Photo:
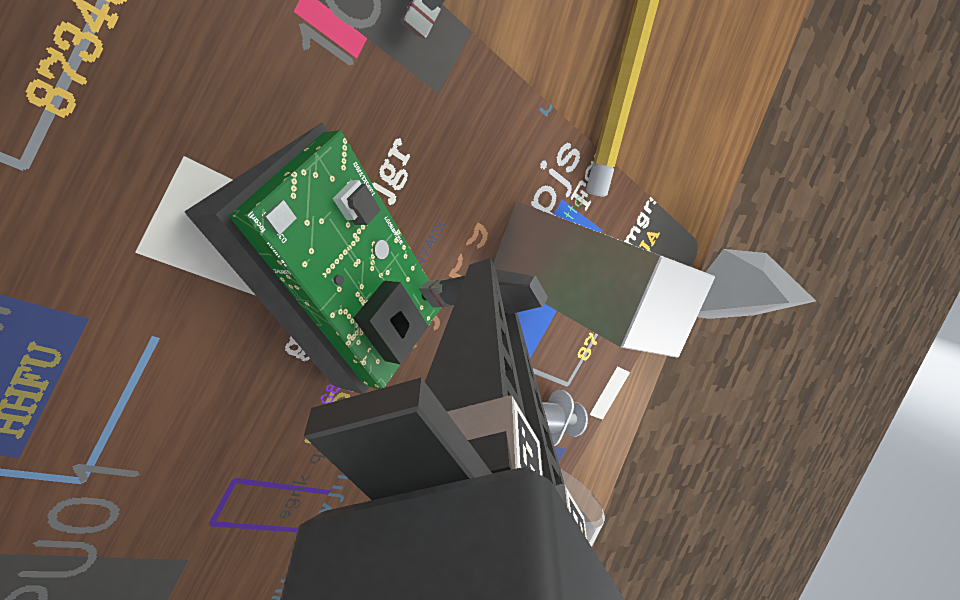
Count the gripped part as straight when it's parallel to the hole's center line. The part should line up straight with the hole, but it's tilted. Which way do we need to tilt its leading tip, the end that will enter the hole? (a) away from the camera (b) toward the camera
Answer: b
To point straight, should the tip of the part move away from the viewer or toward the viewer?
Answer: toward
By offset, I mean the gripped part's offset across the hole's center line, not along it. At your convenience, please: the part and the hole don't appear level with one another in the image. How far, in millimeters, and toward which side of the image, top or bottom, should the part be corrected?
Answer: Toward the bottom, 12.1 mm
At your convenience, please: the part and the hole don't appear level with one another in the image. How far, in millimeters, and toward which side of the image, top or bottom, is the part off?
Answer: Toward the top, 12.1 mm
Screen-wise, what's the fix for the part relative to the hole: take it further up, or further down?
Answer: Take it further down on the screen.
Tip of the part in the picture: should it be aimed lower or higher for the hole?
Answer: higher
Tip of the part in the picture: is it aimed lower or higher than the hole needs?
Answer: lower
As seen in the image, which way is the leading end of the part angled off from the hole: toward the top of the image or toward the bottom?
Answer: bottom
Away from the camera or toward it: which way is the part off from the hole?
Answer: away
